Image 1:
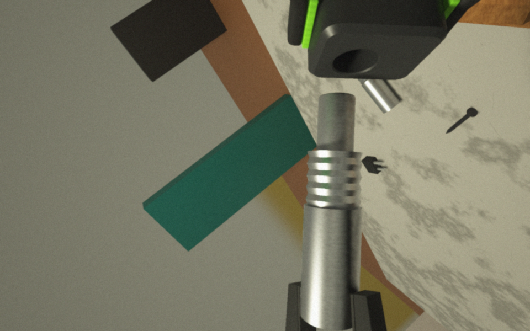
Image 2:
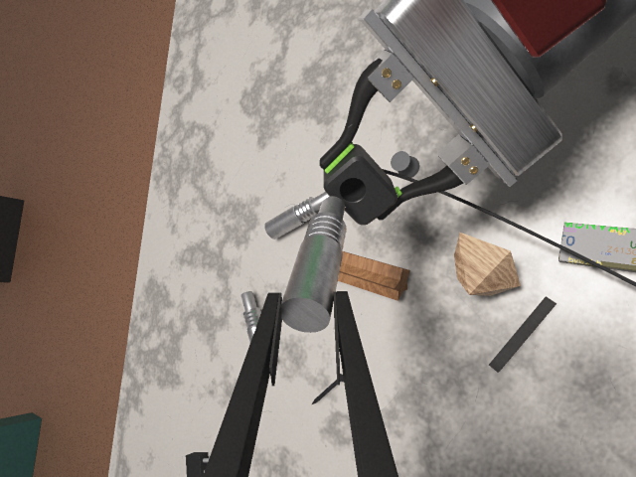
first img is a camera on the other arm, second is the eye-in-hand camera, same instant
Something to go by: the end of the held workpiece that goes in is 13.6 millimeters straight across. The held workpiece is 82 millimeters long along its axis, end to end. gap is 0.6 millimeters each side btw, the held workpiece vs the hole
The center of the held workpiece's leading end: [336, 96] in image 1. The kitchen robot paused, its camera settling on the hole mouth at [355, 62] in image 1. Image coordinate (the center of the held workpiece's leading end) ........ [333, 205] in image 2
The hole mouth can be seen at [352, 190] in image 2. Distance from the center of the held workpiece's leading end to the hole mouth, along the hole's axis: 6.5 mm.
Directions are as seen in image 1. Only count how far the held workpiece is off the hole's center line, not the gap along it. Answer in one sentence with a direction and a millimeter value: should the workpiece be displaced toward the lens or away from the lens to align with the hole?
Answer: It should be displaced 11.0 mm toward the lens.
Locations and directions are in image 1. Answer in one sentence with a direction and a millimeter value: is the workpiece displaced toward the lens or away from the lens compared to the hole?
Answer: It is displaced 11.0 mm away from the lens.
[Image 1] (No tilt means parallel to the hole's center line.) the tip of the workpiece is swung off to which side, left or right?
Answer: right
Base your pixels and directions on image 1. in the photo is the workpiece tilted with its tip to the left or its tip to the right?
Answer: right
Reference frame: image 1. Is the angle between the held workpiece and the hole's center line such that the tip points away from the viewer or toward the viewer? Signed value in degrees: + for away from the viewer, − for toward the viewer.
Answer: -11
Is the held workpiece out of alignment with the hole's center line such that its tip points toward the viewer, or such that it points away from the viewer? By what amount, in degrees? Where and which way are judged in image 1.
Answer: toward, 11°
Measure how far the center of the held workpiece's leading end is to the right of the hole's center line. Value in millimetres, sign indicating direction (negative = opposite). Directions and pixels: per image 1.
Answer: -7.0
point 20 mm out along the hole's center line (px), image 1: [359, 118]
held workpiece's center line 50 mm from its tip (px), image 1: [331, 229]
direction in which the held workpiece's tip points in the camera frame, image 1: [0.04, -1.00, 0.01]
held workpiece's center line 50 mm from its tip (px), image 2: [317, 264]
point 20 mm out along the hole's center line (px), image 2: [355, 206]
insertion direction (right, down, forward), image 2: [0.00, -0.52, 0.85]
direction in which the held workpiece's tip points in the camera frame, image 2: [0.17, -0.62, 0.77]
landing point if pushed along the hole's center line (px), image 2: [332, 200]
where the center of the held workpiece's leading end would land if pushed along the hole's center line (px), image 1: [335, 80]
